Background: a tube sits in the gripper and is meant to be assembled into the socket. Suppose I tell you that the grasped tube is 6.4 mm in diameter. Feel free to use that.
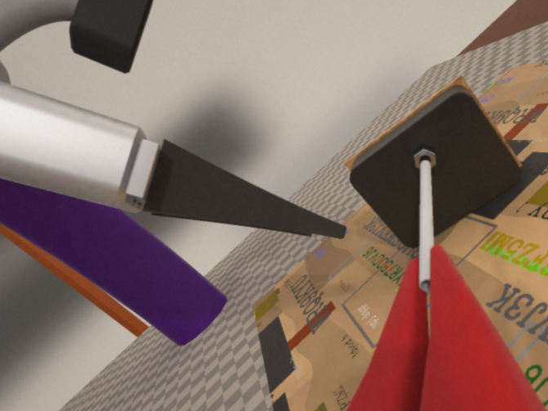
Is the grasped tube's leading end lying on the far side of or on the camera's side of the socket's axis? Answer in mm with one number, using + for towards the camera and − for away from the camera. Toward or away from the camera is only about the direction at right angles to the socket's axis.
-0.7
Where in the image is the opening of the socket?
(425, 160)
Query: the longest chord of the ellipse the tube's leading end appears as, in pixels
10
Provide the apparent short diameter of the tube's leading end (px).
10
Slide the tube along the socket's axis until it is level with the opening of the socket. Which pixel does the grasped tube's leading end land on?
(425, 161)
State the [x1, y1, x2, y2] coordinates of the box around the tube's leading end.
[420, 160, 430, 170]
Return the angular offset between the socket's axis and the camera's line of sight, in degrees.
19
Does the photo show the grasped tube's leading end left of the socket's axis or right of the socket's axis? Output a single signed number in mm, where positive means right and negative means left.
0.1
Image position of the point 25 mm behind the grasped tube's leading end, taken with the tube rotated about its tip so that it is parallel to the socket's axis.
(426, 179)
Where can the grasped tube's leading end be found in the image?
(425, 165)
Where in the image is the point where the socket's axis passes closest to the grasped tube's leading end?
(425, 164)
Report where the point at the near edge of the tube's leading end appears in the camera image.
(425, 160)
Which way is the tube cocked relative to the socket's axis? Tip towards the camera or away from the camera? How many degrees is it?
1° towards
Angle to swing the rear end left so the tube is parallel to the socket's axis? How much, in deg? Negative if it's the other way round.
-1
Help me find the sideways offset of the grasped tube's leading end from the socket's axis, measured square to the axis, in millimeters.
0.7
